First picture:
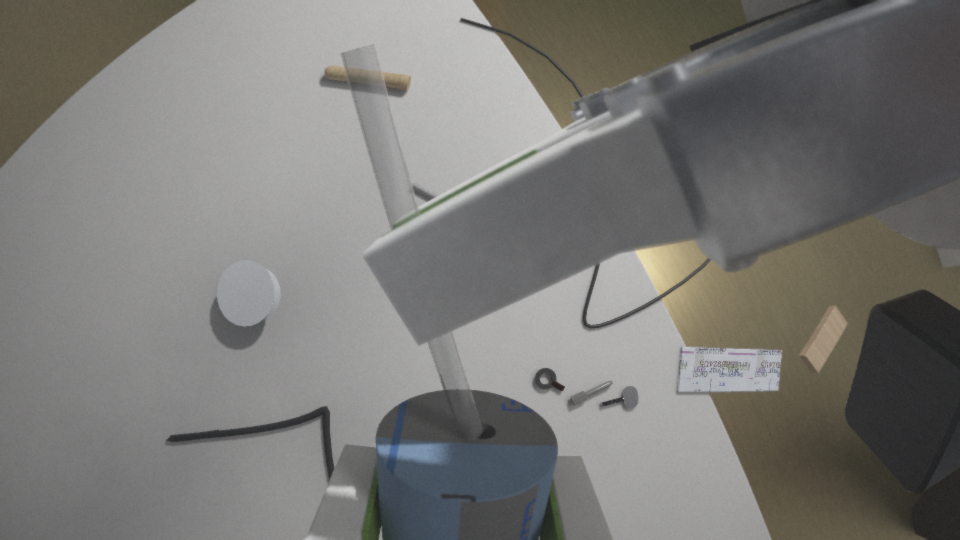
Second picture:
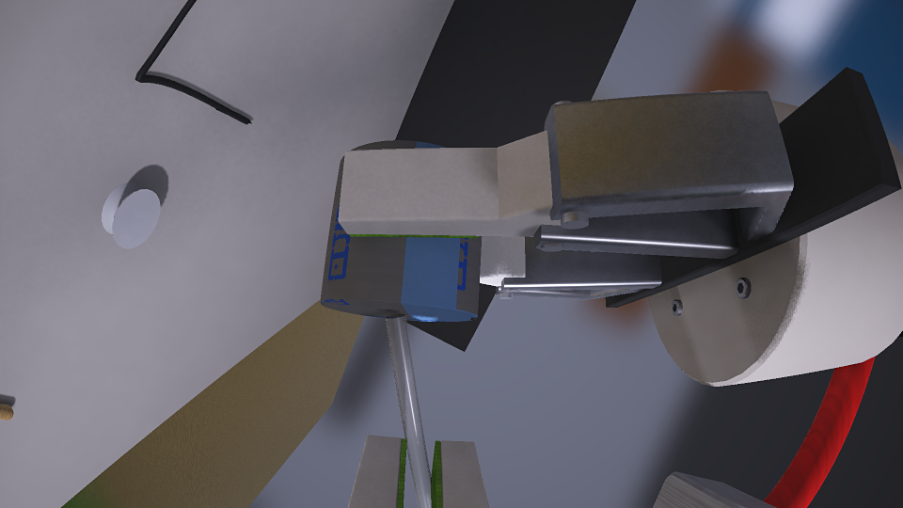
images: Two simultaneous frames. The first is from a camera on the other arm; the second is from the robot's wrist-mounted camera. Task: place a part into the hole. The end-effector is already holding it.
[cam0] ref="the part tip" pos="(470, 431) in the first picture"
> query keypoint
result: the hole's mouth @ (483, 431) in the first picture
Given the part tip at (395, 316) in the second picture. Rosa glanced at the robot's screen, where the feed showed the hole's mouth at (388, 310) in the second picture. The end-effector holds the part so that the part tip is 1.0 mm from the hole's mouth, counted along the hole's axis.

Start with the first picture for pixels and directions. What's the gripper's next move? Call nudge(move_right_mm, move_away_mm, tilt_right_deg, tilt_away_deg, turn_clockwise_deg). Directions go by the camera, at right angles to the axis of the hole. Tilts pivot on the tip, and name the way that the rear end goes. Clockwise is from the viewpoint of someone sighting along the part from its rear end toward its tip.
nudge(2.5, 1.7, 15, 13, 0)
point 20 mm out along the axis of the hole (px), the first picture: (491, 346)
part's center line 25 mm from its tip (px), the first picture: (440, 337)
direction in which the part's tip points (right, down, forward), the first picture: [0.20, 0.86, 0.48]
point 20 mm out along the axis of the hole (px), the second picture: (381, 397)
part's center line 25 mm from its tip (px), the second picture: (410, 414)
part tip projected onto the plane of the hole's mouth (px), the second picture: (395, 312)
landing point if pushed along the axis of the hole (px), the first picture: (470, 435)
